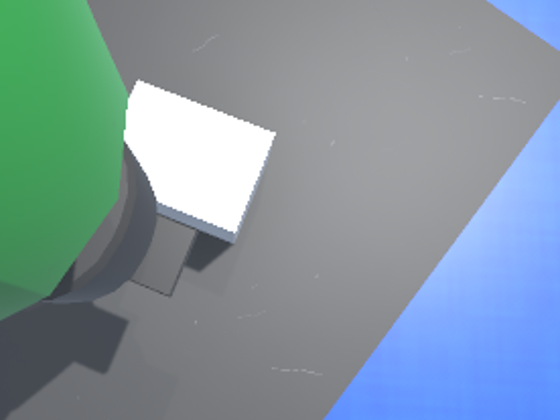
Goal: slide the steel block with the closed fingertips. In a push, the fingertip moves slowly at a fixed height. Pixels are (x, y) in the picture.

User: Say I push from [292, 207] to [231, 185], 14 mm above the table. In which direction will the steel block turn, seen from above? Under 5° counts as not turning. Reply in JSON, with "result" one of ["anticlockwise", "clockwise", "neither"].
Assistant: {"result": "neither"}
